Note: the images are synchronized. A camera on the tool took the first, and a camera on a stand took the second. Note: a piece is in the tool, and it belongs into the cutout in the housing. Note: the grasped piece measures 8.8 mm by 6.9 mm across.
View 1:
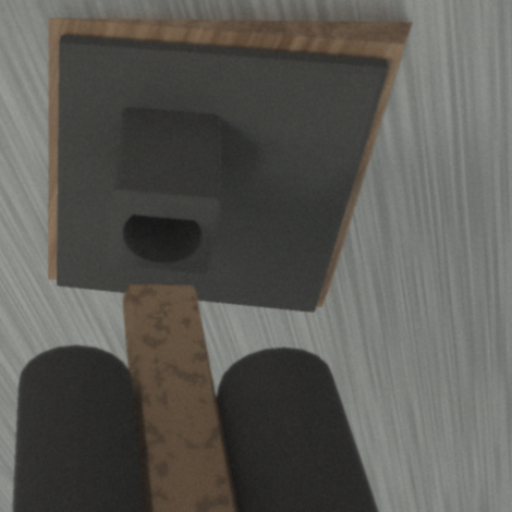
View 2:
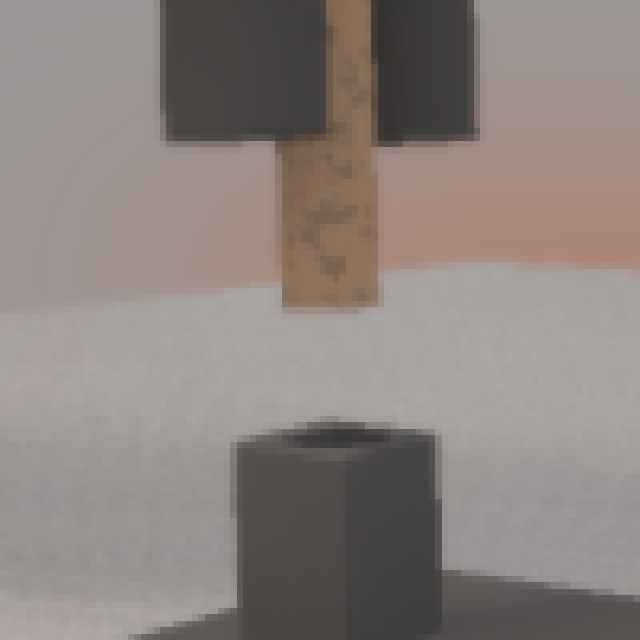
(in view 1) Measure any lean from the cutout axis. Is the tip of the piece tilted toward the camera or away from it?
away

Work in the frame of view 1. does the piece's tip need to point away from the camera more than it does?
no

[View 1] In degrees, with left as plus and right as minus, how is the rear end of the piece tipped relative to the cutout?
-8°

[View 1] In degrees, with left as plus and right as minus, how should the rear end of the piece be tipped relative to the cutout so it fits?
+8°
